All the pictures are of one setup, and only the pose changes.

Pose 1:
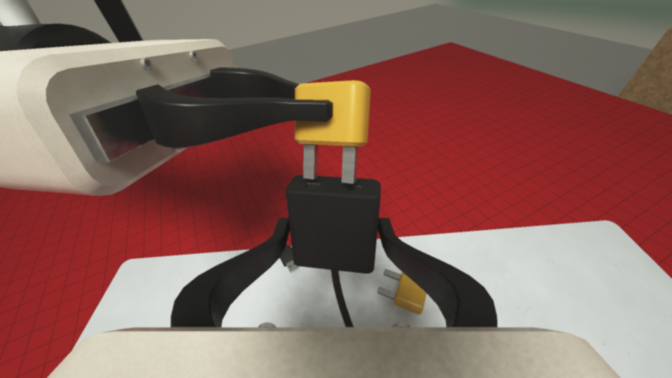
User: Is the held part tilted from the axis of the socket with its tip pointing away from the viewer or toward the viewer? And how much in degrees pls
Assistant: 18° toward
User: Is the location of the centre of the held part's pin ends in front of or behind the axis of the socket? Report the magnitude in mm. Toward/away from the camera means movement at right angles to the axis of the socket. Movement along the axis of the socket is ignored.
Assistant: 0.4 mm behind

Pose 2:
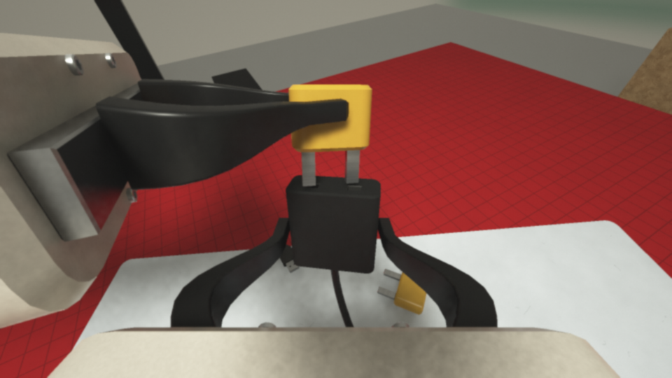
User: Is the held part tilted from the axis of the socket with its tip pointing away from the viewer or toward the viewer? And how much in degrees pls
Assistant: 7° toward
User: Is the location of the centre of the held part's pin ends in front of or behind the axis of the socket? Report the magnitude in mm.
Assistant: 1.8 mm in front
